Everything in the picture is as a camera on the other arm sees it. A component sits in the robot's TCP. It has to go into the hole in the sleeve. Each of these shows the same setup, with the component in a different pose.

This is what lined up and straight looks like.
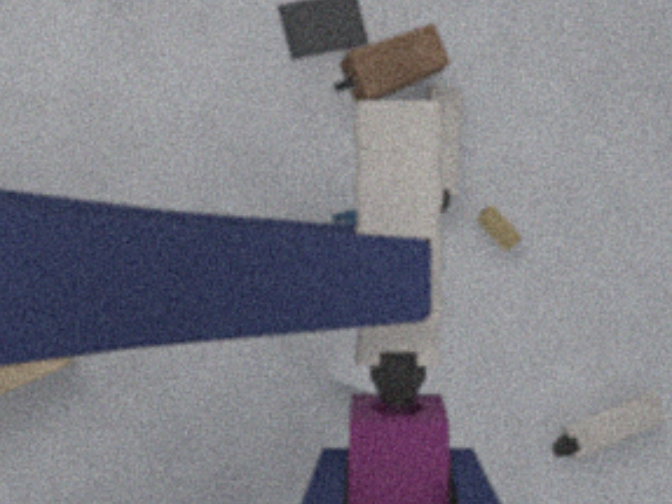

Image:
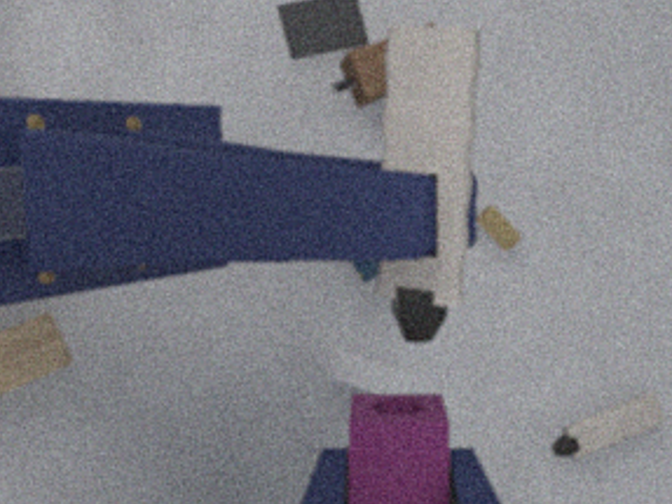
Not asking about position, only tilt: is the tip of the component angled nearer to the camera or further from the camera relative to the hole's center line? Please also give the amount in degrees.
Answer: Further, 5.5°
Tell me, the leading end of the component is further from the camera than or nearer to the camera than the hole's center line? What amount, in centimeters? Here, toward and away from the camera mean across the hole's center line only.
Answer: Nearer, 0.03 cm
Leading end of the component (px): (417, 338)
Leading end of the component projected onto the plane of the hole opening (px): (416, 407)

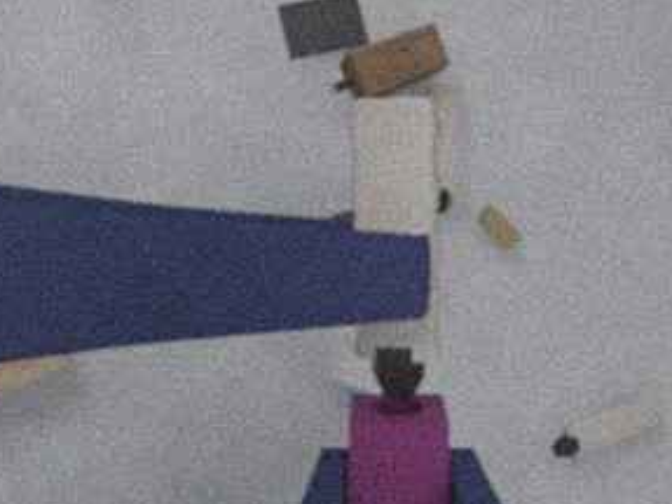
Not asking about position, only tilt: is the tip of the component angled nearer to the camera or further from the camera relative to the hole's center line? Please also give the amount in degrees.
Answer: Further, 0.9°
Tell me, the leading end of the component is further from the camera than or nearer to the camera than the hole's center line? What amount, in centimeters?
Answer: Further, 0.20 cm
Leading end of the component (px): (398, 396)
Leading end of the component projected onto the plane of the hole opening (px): (398, 404)

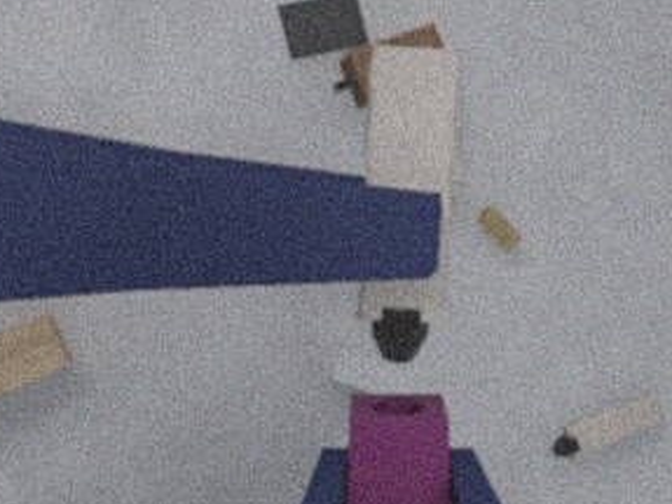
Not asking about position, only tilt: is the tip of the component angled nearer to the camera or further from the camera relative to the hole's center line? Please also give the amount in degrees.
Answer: Further, 3.4°
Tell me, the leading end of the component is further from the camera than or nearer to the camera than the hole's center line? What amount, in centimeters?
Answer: Nearer, 0.18 cm
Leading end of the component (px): (398, 358)
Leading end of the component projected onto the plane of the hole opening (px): (397, 409)

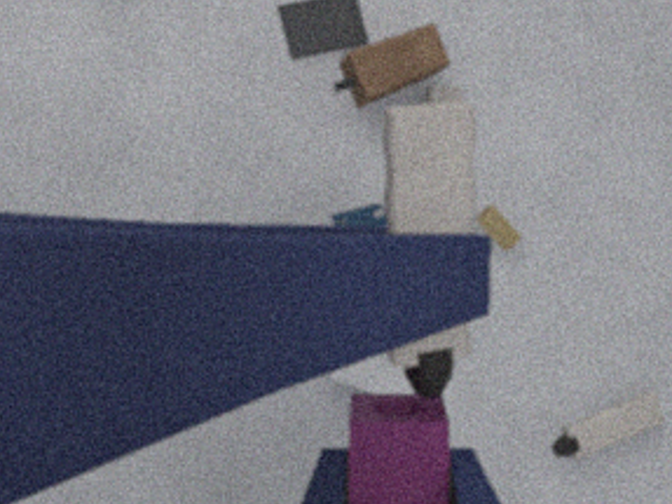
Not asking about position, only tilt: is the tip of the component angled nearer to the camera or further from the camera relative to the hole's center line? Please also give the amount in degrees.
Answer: Further, 13.4°
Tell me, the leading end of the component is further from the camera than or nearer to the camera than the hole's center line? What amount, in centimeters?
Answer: Further, 0.84 cm
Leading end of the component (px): (429, 390)
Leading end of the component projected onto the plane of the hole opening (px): (429, 396)

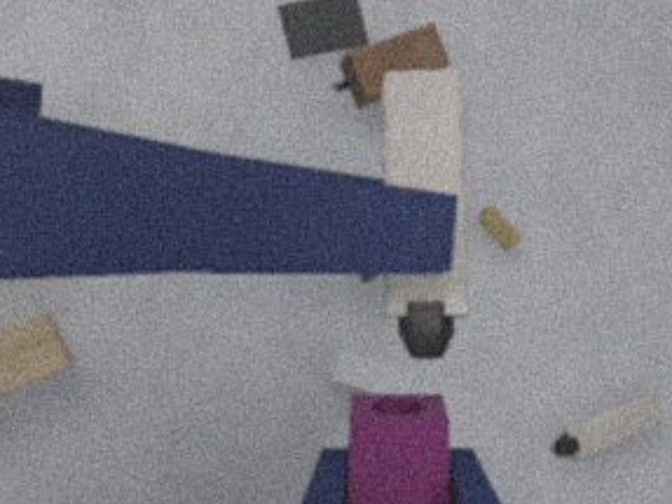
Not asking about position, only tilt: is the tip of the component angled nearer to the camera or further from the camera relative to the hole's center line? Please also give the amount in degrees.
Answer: Nearer, 17.2°
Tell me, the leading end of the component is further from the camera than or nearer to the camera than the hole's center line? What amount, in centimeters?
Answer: Further, 0.07 cm
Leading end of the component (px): (426, 358)
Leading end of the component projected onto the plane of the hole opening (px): (426, 406)

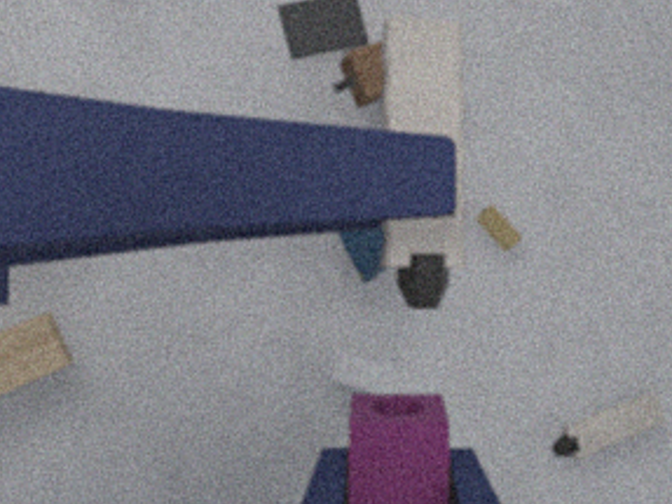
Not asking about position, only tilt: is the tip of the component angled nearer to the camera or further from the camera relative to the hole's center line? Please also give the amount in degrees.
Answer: Nearer, 11.4°
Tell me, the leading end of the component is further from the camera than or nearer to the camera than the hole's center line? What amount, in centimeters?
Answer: Further, 0.70 cm
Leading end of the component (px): (423, 308)
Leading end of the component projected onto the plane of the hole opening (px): (422, 398)

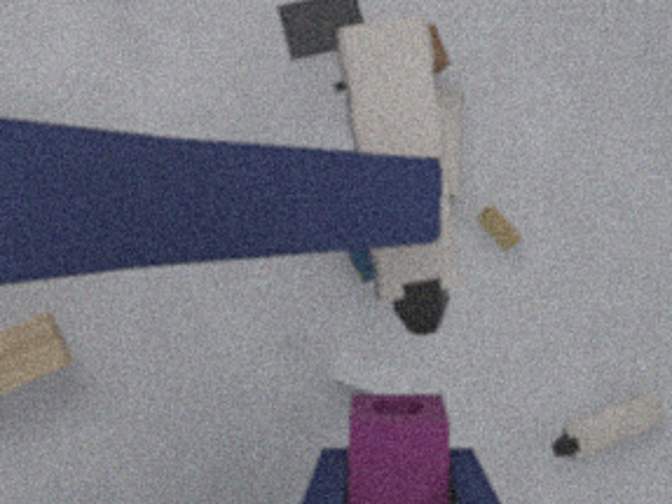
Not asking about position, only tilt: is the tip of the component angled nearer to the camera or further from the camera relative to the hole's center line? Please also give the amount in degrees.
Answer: Further, 5.5°
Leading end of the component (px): (425, 330)
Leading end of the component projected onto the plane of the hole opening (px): (424, 407)
